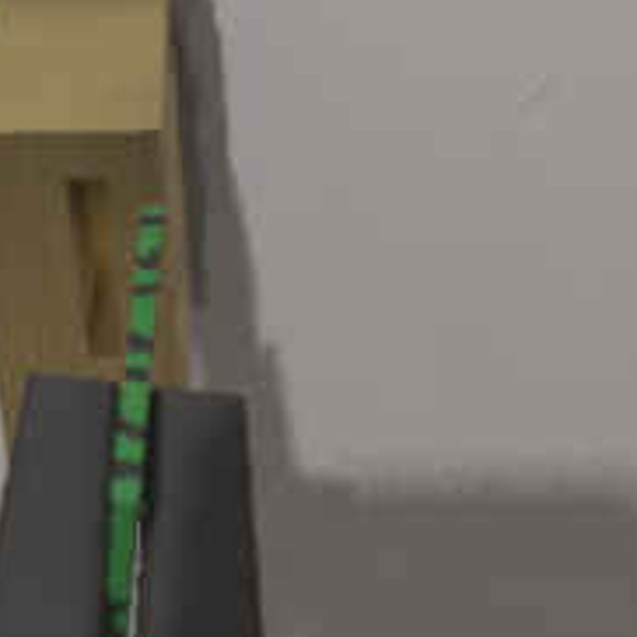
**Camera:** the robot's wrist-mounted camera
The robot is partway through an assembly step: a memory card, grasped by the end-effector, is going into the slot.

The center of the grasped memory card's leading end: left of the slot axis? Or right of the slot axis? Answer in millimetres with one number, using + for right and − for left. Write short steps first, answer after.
Leading end at (148, 289), slot at (96, 271)
Gap along the axis ≈ 10.7 mm
Pushed straight in, it lands at (151, 222)
Its miss has a component of 51.6 px right
Scale that way ≈ 8.75 px/mm
Offset = 51.6 / 8.75 = 5.9 mm
Answer: 5.9
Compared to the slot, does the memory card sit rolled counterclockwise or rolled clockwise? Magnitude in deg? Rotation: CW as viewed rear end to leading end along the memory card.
7 degrees clockwise
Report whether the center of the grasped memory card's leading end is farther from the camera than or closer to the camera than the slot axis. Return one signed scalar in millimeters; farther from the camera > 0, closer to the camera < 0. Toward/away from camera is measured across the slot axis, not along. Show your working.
Leading end at (148, 289), slot at (96, 271)
Gap along the axis ≈ 10.7 mm
Pushed straight in, it lands at (151, 222)
Its miss has a component of 55.0 px closer to the camera
Scale that way ≈ 6.88 px/mm
Offset = 55.0 / 6.88 = 8.0 mm
Answer: -8.0
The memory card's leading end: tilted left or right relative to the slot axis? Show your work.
Leading end at (148, 289)
30 mm back along its center line: (121, 568)
If it were straight, that would be at (133, 549)
The difference has a component of 10.4 px left
At about 12.06 px/mm, that's 10.4 / 12.06 = 0.9 mm
Its rear end leans asin(0.9 / 30) = 2° that way, so its leading end points right
Answer: Right
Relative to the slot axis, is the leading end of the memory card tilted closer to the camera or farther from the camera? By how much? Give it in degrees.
5 degrees closer
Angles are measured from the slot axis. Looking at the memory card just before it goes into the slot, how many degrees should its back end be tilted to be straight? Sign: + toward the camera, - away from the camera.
+5°
